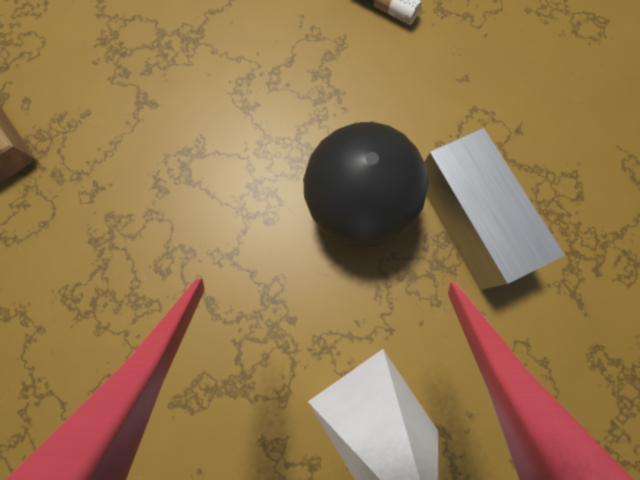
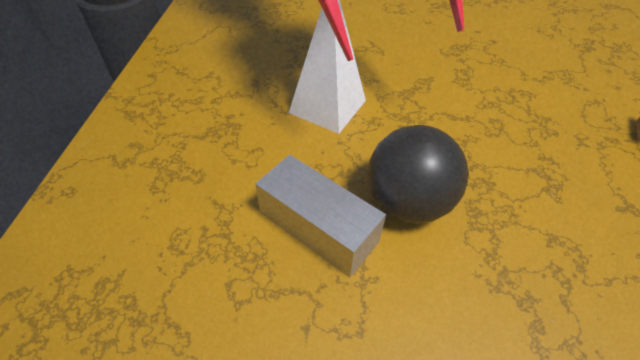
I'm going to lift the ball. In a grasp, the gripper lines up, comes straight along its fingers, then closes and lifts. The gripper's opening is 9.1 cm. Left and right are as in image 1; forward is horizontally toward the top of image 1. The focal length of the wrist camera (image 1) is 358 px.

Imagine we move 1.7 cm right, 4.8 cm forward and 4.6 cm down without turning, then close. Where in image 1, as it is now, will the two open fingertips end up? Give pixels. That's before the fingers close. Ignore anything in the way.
[271, 202] and [444, 204]

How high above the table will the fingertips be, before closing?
5.2 cm

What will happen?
It slips out of the fingers as they lift.
